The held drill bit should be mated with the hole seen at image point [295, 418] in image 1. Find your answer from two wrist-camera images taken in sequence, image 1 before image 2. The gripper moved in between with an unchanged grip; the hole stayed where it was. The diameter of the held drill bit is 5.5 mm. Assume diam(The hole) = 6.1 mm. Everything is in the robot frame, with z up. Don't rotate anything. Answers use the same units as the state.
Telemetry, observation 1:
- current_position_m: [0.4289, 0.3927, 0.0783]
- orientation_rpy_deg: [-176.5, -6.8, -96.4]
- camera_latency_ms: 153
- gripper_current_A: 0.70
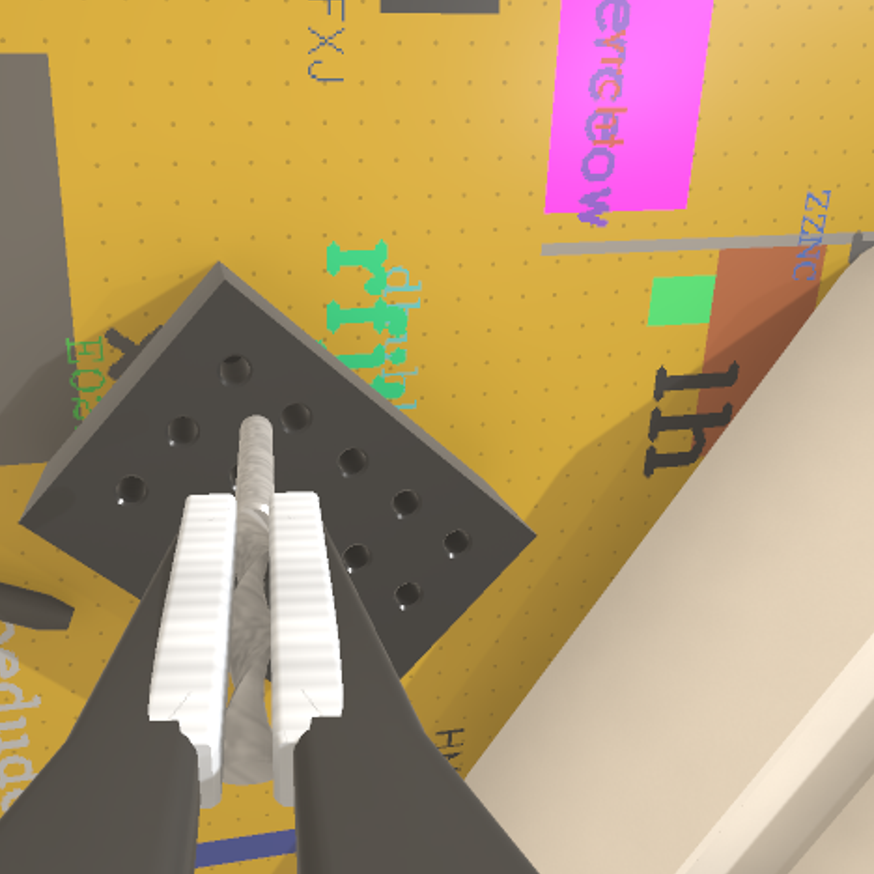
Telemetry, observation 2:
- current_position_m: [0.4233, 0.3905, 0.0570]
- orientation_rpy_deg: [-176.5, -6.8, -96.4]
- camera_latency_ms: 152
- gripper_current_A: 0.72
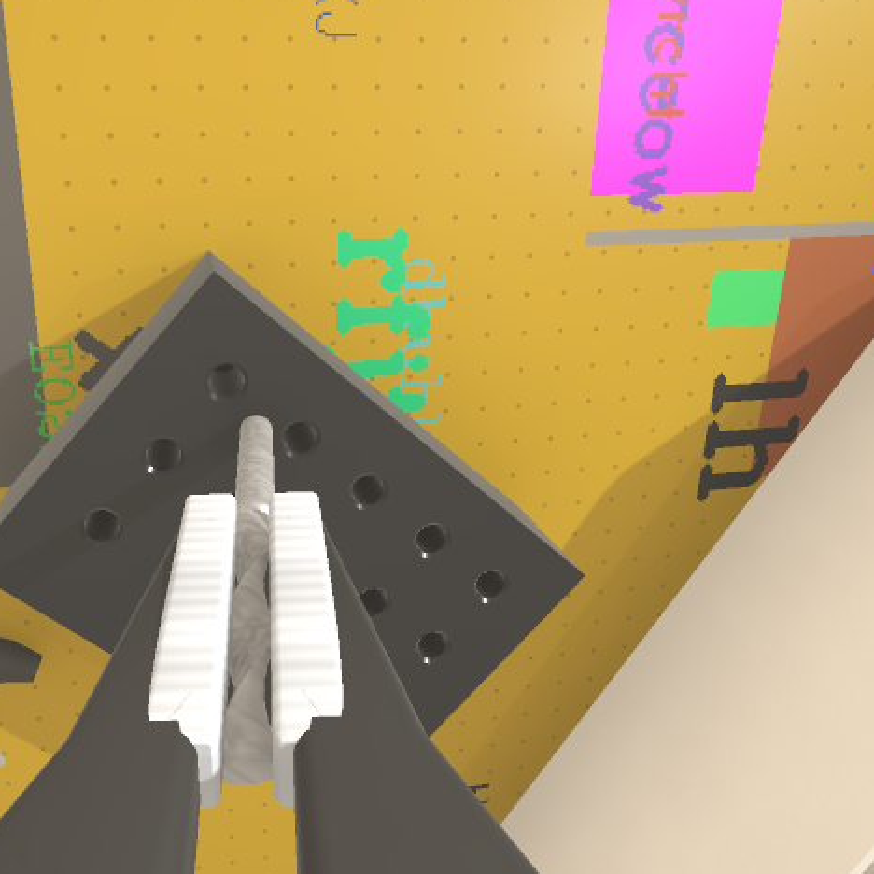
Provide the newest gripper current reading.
0.72 A
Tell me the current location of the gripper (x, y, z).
[0.4233, 0.3905, 0.0570]
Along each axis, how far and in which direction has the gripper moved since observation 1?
[-0.0056, -0.0022, -0.0213]
